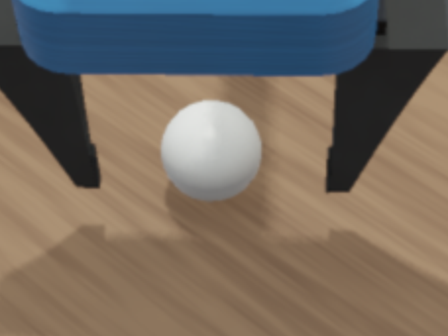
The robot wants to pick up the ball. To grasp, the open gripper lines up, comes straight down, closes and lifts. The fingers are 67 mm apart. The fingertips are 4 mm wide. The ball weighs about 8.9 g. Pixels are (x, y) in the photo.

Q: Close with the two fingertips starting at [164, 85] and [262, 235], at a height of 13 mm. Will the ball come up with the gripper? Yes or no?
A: Yes
